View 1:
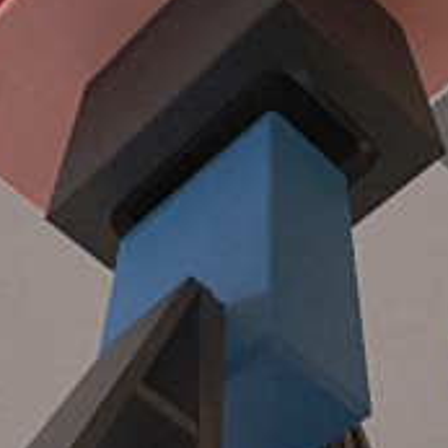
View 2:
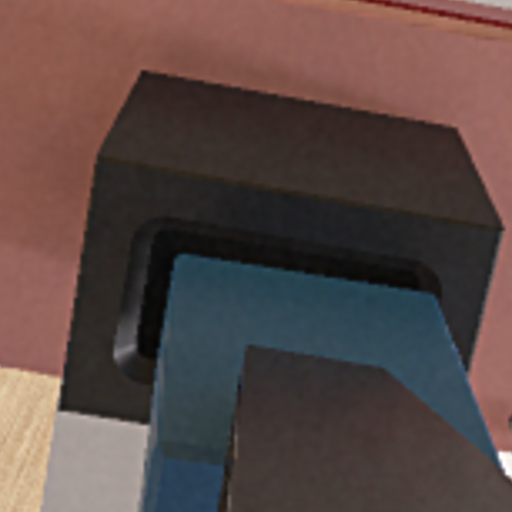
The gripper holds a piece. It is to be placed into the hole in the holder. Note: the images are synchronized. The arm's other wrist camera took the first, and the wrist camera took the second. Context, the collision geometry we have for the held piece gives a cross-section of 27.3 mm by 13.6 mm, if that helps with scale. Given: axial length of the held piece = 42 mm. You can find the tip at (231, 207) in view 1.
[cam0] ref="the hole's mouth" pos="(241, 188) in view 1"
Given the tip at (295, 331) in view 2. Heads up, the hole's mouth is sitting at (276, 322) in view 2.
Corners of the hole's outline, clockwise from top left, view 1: (120, 221), (282, 73), (367, 154), (204, 289)
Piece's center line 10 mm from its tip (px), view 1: (228, 253)
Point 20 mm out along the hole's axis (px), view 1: (240, 279)
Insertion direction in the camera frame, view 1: [0.01, -0.56, 0.83]
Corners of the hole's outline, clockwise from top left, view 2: (152, 231), (425, 280), (396, 409), (130, 364)
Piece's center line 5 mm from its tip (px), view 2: (298, 350)
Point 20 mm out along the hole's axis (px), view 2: (273, 408)
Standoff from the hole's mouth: 2.0 mm
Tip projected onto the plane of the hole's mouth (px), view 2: (295, 323)
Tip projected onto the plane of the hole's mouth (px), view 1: (231, 199)
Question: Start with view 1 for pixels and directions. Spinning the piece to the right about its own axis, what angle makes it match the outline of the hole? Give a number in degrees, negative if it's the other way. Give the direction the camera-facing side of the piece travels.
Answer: 0.0
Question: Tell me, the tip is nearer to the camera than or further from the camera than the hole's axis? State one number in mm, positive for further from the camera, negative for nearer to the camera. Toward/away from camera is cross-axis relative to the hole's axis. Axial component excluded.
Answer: 1.6
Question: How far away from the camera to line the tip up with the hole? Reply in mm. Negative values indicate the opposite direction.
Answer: -1.6
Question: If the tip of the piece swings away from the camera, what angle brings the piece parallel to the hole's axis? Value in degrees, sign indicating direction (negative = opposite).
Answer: 2.3
